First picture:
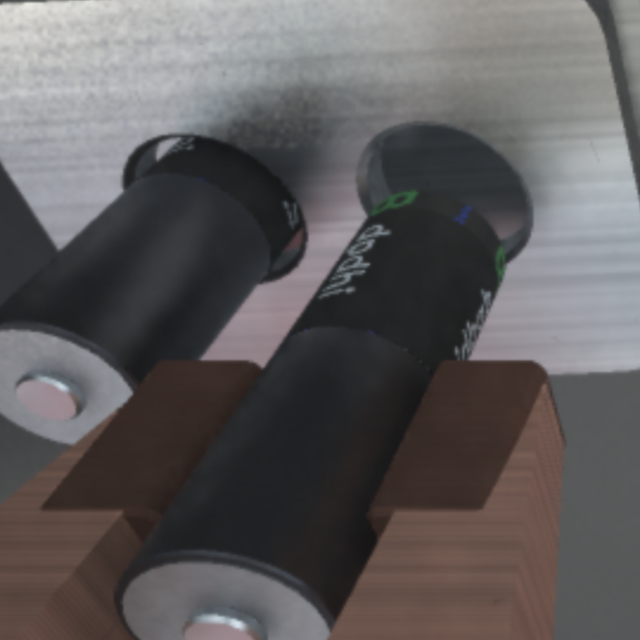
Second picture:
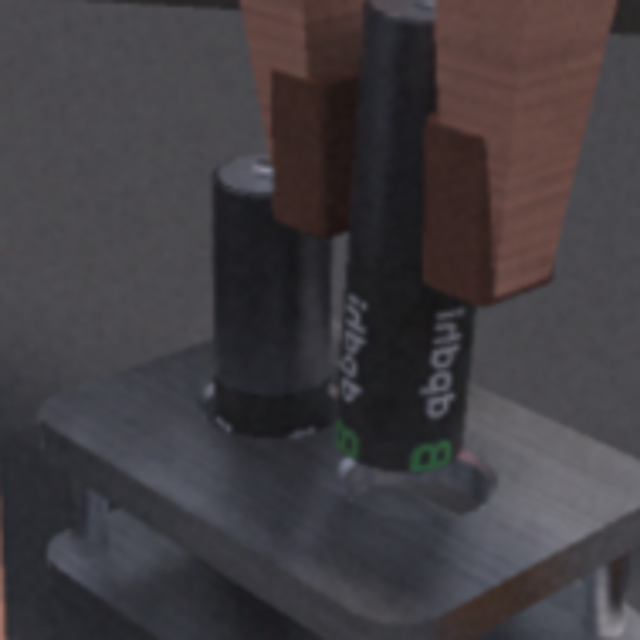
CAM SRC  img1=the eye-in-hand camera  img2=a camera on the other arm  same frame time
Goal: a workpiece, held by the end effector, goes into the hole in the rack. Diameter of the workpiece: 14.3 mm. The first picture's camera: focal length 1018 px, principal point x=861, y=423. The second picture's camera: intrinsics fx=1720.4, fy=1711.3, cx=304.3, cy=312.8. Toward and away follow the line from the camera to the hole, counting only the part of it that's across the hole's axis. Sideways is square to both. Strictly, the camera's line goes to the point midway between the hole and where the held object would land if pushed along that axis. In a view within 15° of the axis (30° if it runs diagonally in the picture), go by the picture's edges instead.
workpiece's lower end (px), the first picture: x=436, y=250
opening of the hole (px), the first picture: x=446, y=201
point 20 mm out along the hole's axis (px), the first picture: x=383, y=308
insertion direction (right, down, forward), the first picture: [-0.02, -0.66, 0.75]
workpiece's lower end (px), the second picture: x=398, y=444
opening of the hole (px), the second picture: x=416, y=478
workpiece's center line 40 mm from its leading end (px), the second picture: x=426, y=100
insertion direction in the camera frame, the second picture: [-0.01, 0.91, 0.41]
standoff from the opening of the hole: 5 mm
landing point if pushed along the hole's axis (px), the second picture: x=396, y=485
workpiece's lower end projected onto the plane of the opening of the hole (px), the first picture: x=450, y=225
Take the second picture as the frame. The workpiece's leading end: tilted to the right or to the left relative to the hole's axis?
left
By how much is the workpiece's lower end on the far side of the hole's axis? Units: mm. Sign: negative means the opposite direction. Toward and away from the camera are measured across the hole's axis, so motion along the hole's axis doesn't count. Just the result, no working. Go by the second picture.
-2
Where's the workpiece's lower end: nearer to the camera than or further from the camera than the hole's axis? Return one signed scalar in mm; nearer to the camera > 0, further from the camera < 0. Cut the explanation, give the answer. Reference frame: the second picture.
2
